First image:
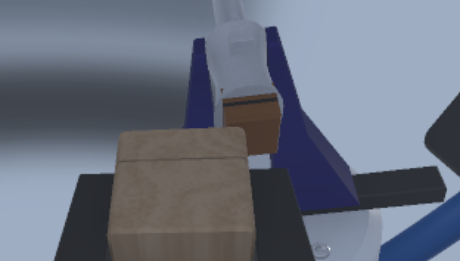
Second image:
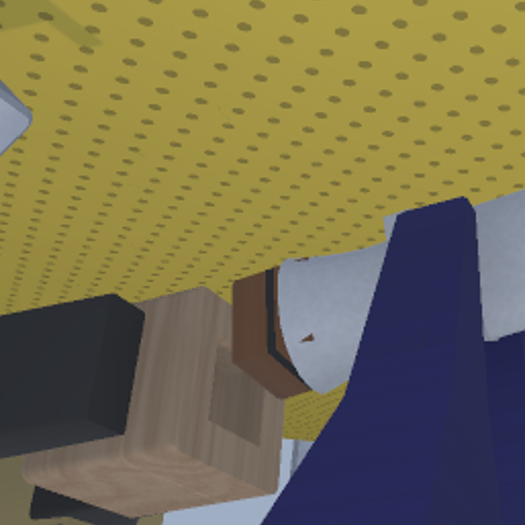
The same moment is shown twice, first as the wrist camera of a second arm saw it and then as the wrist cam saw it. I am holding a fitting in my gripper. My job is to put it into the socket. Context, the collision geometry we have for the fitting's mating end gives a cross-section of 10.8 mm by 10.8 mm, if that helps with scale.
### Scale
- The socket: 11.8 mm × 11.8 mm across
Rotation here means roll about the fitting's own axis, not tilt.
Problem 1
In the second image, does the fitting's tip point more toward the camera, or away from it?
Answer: away

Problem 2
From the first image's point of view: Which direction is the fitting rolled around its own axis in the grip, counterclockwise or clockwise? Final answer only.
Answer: clockwise
